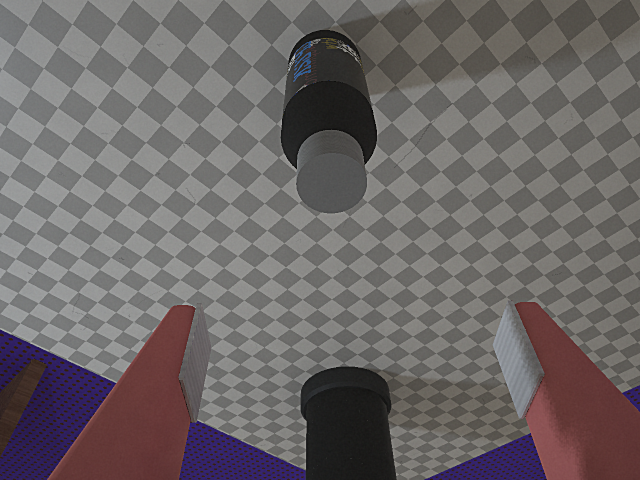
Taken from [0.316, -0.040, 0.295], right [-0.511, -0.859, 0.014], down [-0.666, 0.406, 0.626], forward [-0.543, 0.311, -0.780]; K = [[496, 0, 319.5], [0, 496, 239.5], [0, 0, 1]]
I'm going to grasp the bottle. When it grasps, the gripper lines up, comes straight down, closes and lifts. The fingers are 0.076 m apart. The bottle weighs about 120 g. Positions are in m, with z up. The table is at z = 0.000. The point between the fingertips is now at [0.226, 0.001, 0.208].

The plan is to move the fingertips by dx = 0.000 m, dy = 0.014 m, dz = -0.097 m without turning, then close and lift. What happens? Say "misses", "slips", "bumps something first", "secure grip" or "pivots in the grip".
secure grip
